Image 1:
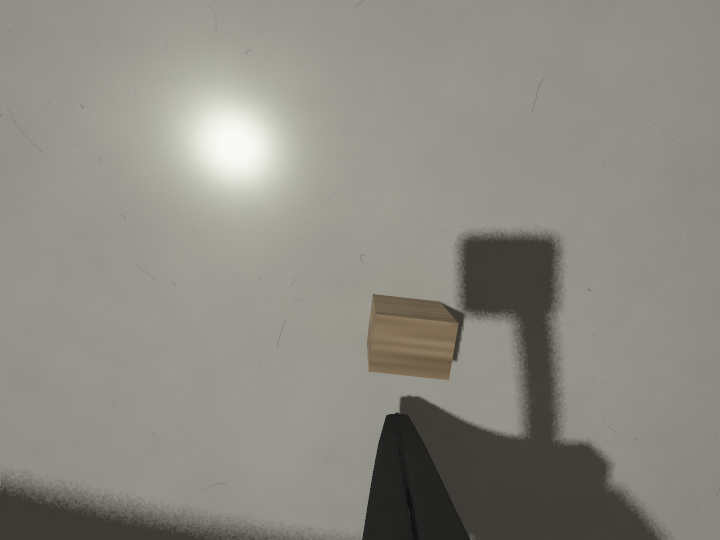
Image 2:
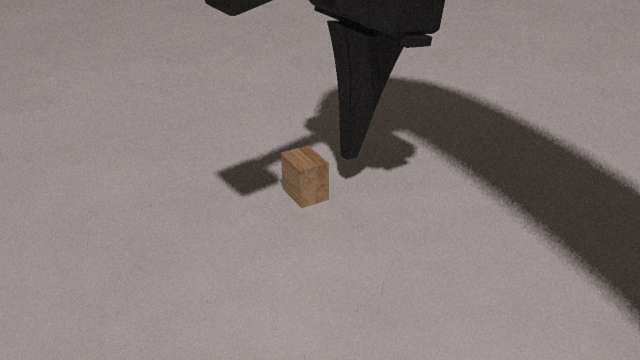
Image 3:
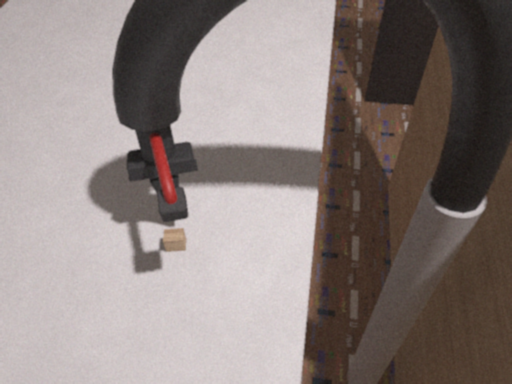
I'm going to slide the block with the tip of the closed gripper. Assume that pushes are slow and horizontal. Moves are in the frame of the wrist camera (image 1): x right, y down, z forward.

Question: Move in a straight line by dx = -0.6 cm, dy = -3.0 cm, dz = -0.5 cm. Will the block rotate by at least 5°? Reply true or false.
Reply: true

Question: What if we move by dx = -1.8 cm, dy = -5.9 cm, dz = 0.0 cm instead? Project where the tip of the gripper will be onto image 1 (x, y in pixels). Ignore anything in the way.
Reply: (348, 269)

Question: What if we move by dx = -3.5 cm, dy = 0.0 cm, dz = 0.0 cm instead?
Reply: (306, 421)
